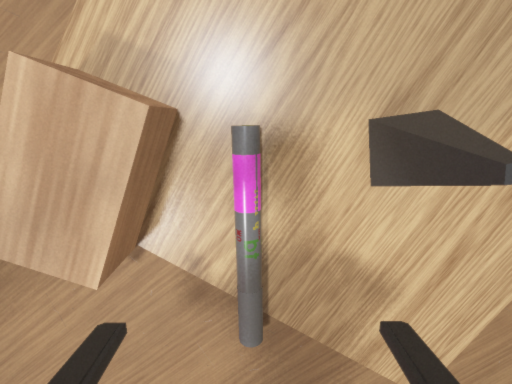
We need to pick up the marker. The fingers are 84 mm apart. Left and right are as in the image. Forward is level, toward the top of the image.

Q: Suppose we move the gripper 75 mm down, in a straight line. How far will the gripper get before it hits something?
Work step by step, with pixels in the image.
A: Path of the gripper's tip: [253, 326] to [253, 235]
Height above the table: 88 mm to 13 mm
Nothing is in the way.
Answer: All the way
